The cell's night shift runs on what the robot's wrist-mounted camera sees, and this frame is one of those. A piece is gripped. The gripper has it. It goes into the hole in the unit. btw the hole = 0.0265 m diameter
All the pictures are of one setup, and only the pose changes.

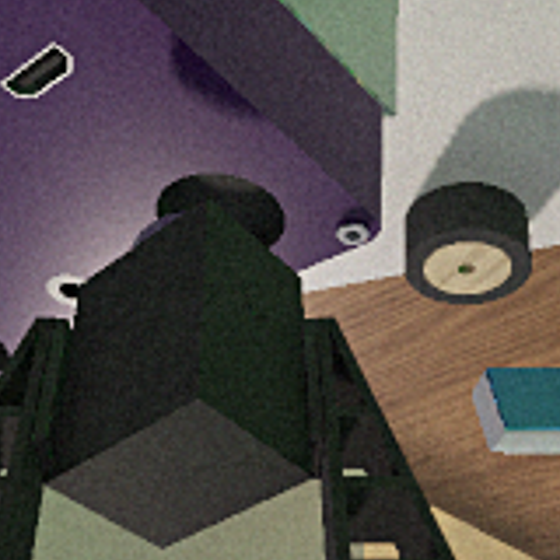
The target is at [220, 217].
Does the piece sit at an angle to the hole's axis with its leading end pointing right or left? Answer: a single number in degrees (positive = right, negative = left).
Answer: -5

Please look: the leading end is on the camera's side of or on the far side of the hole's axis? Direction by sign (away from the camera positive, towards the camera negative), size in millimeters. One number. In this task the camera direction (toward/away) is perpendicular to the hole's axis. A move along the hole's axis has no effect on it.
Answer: -4.0

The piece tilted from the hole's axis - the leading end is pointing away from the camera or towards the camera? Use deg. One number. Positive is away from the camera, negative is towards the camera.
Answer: 10

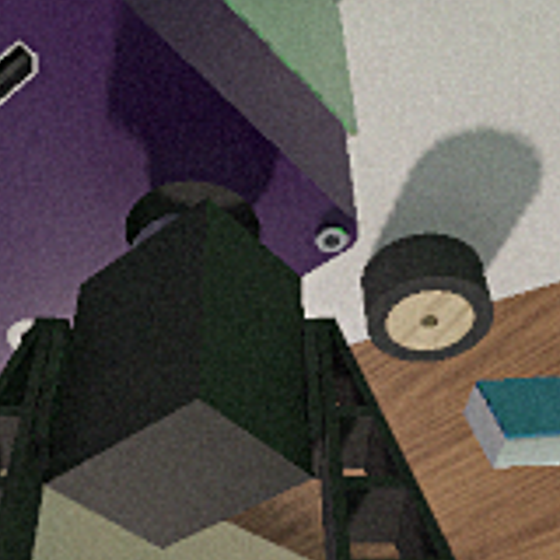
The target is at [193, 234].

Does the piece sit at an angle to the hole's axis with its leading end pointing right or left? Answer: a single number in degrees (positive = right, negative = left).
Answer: 0

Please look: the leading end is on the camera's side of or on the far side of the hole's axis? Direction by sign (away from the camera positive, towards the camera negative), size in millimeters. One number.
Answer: 0.0

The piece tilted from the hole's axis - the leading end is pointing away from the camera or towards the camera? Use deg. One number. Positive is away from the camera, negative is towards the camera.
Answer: 0

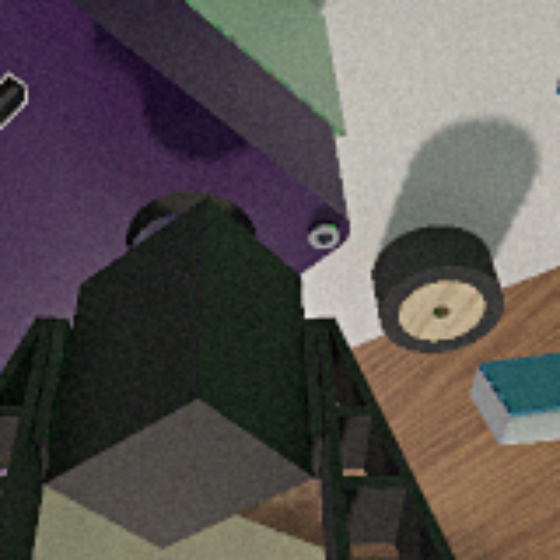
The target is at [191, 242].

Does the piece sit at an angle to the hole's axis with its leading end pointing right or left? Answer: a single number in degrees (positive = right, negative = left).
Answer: 2

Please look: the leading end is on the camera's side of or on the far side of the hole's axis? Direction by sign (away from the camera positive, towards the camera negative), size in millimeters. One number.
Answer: -6.4

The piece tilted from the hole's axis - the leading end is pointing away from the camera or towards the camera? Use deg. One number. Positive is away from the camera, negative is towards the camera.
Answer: -1

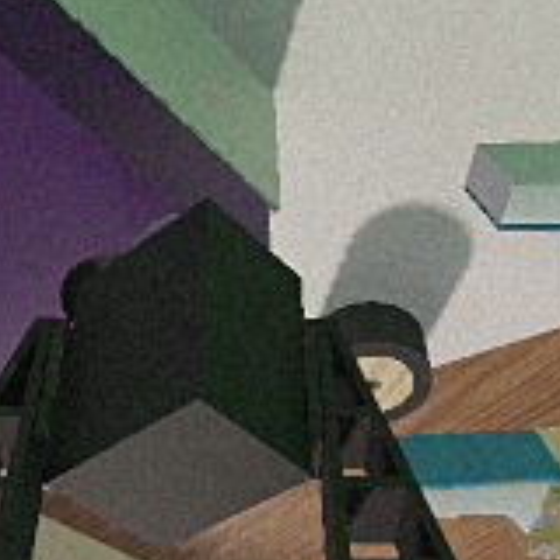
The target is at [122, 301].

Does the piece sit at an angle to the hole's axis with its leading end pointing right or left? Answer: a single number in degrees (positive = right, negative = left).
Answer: 0

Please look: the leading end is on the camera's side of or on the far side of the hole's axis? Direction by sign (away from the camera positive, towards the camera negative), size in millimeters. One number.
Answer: -23.9

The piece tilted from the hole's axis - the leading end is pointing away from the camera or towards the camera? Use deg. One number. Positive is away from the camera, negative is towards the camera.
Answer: -4

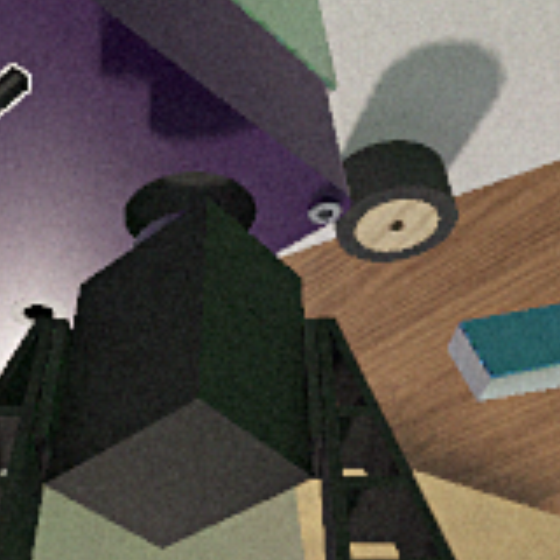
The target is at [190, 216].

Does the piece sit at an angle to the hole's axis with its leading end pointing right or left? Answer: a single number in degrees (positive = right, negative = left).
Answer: 6

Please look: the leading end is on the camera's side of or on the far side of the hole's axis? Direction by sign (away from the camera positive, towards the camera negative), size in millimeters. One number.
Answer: -2.2

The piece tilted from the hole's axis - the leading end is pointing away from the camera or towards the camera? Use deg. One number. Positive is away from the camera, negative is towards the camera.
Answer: 11

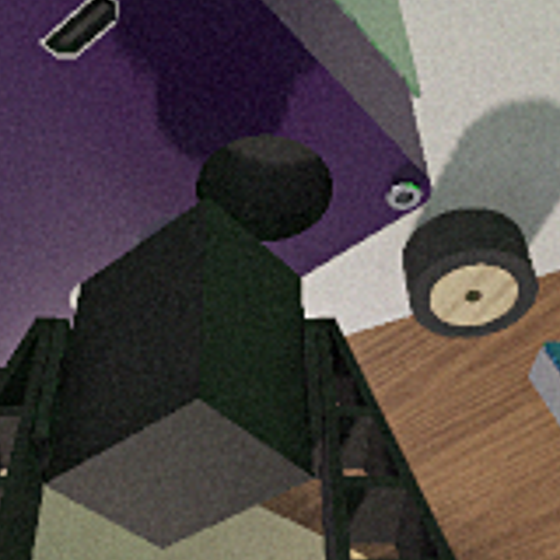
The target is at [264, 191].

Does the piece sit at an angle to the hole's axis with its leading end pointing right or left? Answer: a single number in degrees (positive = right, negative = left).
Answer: 0

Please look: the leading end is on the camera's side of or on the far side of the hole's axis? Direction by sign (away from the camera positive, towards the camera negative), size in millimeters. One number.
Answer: 7.3

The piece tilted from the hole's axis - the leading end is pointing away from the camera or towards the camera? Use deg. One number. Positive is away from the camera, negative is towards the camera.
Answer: 0

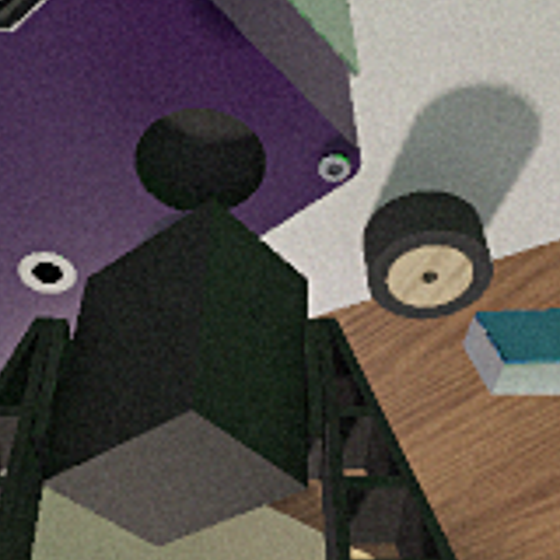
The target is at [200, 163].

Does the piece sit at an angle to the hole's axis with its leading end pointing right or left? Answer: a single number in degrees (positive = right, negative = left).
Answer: 2

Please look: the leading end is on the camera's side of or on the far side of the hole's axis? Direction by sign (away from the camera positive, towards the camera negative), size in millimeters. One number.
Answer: 5.7

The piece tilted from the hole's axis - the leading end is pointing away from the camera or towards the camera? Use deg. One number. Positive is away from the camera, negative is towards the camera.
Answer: -3

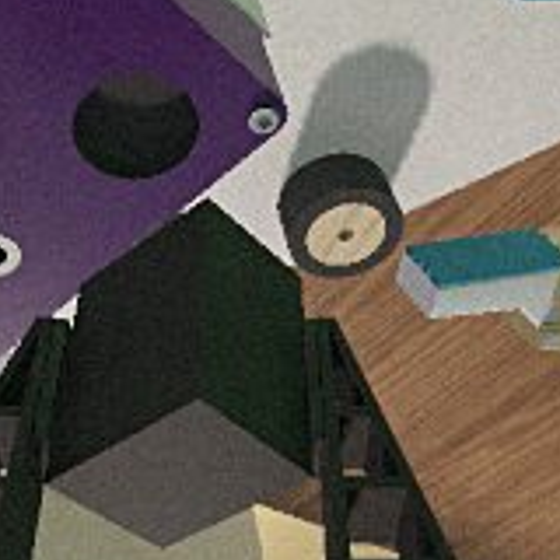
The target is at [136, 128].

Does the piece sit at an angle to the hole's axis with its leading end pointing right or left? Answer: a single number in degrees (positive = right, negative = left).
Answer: 9

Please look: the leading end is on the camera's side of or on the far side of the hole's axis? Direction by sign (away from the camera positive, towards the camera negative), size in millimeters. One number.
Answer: 7.9
